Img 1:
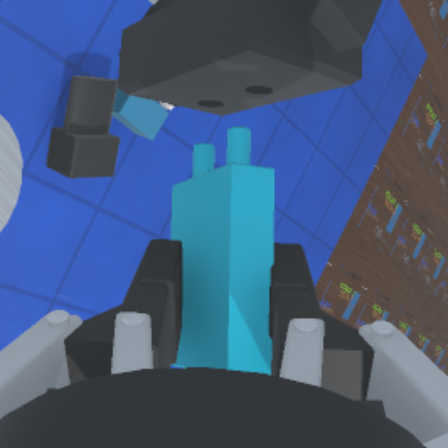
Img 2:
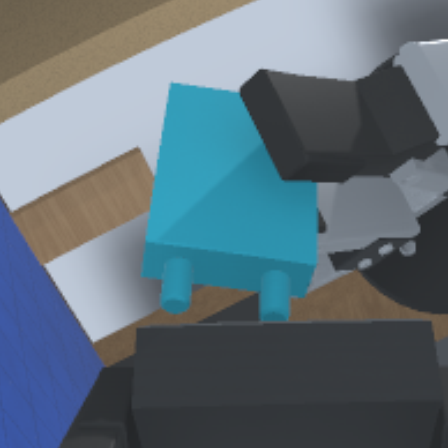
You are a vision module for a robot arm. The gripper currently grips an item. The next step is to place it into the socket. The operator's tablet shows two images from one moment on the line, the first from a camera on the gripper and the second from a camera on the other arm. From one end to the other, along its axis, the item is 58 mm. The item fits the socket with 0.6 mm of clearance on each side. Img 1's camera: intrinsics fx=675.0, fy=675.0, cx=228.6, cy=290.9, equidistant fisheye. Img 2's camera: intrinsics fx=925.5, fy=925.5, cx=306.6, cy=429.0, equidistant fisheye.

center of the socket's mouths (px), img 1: (234, 97)
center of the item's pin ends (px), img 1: (220, 137)
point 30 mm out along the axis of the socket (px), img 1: (228, 217)
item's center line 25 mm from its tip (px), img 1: (218, 235)
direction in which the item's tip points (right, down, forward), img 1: [0.02, -1.00, 0.03]
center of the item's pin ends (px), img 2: (224, 312)
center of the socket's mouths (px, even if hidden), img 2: (251, 355)
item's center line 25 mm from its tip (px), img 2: (231, 214)
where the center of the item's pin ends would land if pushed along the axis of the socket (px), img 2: (224, 355)
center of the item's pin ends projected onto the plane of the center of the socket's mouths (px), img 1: (222, 100)
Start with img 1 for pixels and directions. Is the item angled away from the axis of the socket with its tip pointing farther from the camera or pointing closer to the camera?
farther
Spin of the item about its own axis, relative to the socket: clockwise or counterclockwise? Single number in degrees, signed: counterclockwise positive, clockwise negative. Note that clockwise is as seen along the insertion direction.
11
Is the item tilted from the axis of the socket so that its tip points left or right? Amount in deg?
1 degree left
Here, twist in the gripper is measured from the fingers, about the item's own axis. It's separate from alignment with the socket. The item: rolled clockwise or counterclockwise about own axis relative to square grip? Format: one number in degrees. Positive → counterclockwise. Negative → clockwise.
-29
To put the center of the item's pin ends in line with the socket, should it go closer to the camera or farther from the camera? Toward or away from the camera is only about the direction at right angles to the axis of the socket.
closer
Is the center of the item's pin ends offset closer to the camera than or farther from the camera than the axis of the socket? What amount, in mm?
3.9 mm farther
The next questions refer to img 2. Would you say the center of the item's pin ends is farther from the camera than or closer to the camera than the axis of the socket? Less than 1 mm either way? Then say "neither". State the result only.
neither
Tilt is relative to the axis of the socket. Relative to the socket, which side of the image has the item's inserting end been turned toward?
Left
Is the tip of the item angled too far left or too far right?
Too far left
